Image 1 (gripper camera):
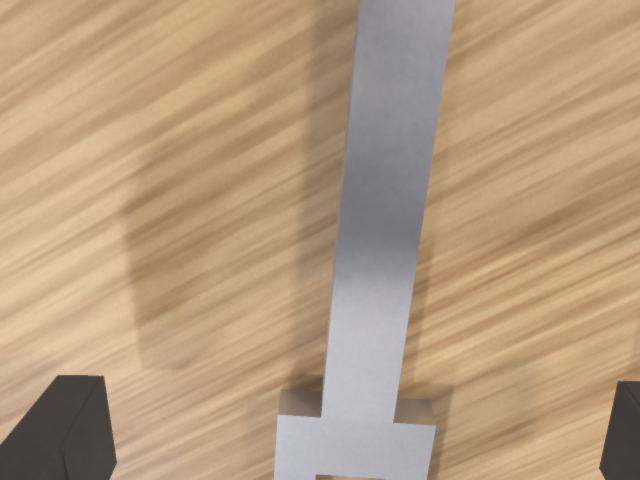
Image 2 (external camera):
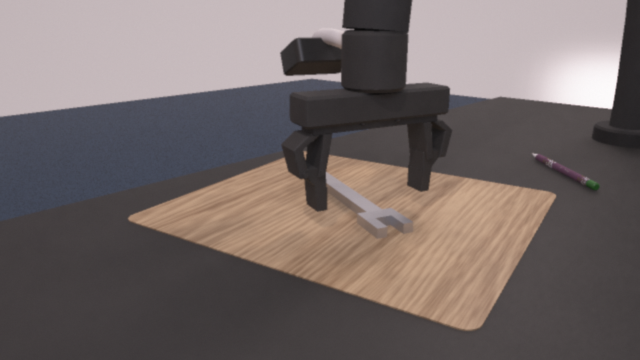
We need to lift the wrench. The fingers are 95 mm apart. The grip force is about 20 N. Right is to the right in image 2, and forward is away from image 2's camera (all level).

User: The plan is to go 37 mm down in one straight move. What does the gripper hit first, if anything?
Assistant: The table
